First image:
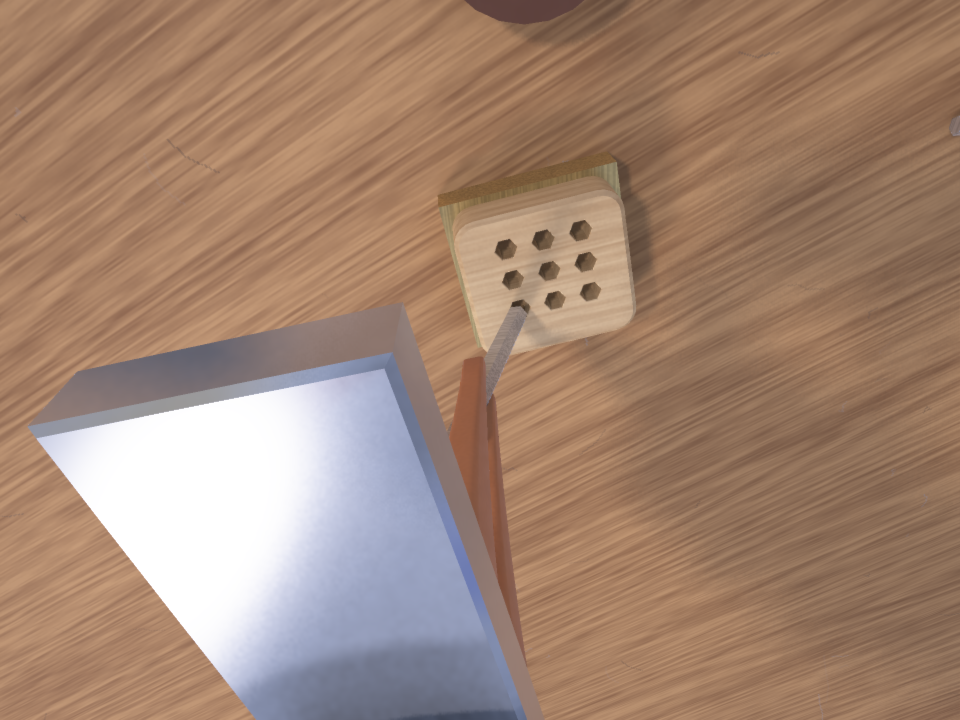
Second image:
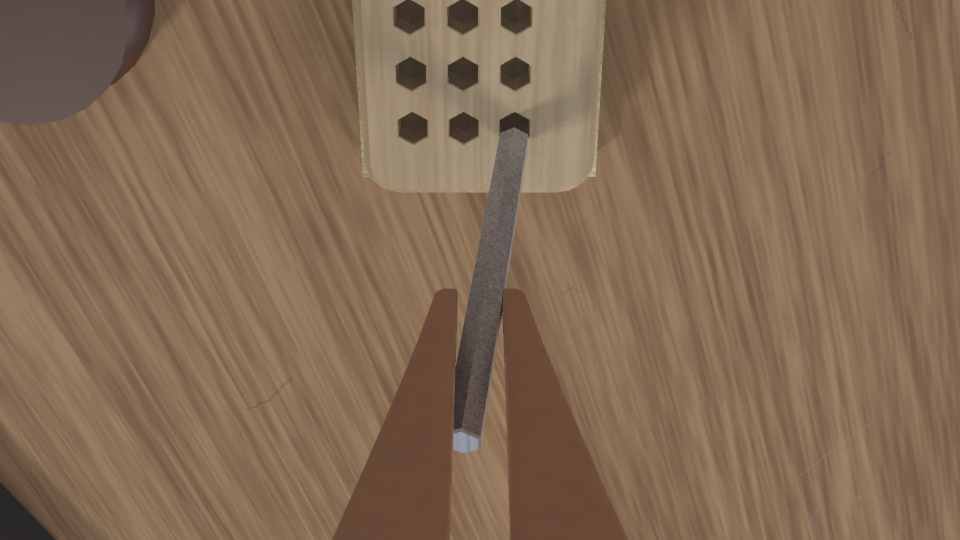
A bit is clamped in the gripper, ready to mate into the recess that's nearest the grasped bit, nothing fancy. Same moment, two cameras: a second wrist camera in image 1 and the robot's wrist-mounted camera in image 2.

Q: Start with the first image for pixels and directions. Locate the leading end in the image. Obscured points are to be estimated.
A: [517, 314]
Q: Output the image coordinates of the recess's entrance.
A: [519, 309]
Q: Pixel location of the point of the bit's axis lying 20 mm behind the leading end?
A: [500, 351]
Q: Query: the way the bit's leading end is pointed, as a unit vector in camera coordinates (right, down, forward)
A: [0.24, -0.46, 0.85]
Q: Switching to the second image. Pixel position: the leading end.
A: [514, 139]
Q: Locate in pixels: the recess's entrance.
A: [514, 128]
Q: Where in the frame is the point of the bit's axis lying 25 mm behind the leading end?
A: [495, 247]
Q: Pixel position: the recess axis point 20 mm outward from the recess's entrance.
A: [518, 177]
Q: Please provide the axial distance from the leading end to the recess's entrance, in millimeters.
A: 2.4
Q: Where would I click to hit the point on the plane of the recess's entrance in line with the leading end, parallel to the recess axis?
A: [513, 133]
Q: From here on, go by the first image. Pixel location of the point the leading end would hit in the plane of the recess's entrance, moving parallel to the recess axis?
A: [516, 309]
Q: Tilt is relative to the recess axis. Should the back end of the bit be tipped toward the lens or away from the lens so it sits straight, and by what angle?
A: Away from the lens, 8°
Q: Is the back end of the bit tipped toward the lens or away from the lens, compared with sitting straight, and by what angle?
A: Toward the lens, 8°
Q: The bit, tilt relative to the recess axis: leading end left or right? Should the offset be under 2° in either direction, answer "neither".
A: Right
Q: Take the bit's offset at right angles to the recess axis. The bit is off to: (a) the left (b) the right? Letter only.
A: a
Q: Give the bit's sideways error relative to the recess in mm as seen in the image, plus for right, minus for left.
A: -0.9 mm
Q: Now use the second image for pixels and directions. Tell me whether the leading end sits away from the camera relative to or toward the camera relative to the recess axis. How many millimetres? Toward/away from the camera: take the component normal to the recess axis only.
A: 0.9 mm away
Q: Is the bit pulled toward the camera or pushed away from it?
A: pushed
